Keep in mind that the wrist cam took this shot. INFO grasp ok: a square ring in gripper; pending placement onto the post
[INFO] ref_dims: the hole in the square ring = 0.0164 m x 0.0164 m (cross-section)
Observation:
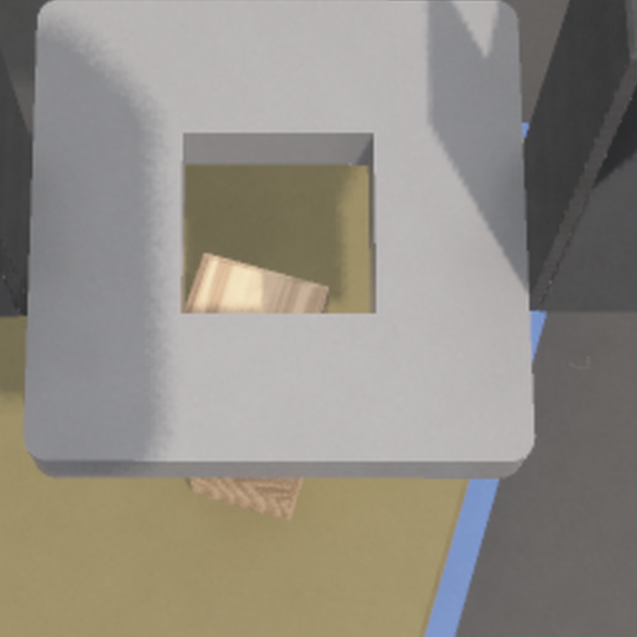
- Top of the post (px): x=246, y=325
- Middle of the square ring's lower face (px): x=276, y=250
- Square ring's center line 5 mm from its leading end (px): x=278, y=224
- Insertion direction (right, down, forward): [0.03, 0.21, 0.98]
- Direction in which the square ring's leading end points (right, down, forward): [0.00, 0.19, 0.98]
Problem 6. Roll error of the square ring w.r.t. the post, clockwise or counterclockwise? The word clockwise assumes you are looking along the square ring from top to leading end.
Counterclockwise
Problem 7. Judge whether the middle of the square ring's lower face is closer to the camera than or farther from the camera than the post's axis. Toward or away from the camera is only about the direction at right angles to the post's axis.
Closer
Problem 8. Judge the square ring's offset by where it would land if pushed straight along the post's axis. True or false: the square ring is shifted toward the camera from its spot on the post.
True
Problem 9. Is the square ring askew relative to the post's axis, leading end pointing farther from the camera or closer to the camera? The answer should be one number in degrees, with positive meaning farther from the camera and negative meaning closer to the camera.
+1
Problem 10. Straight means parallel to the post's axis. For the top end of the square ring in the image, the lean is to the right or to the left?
right
